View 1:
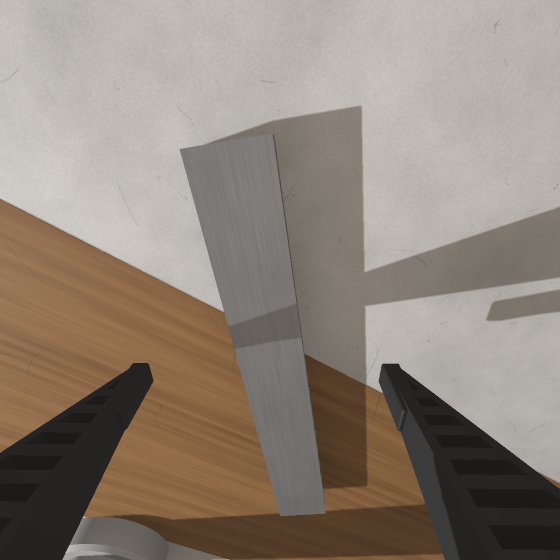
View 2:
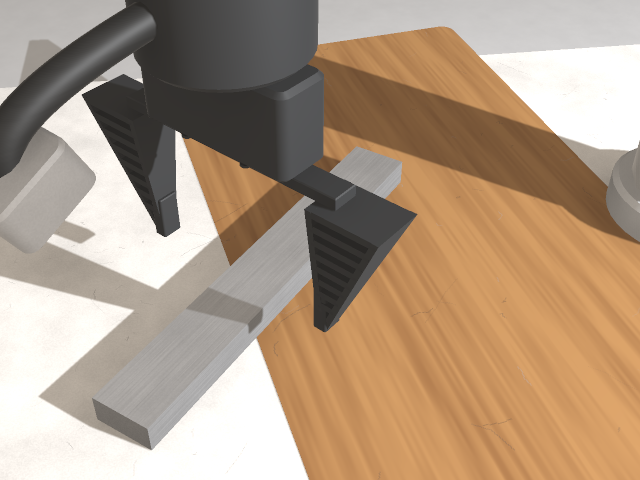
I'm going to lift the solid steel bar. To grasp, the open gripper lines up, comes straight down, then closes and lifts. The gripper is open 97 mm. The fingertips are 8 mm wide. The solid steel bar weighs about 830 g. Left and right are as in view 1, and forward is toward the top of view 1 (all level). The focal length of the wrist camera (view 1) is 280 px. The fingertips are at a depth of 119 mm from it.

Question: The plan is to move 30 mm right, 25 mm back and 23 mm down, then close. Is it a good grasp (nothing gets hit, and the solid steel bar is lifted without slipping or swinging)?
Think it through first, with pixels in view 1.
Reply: Open fingertips: (234, 376) and (415, 377)
Their height above the table: 4 mm
Way in: clear.
The fingers overlap it by 11 mm from their tips.
Width at the pads: 31 mm
Once gripped, the pads press on it head-on.
Weight: about 830 g
Center of mass: (278, 382), 1 mm horizontally from the middle of where it's gripped
The pads can hold that.
Answer: Yes.

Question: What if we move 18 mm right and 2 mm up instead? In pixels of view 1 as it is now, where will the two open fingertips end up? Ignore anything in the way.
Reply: (192, 375) and (424, 376)

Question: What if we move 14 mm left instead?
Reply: (119, 371) and (345, 372)

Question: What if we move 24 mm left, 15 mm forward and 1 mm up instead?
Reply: (86, 344) and (326, 344)
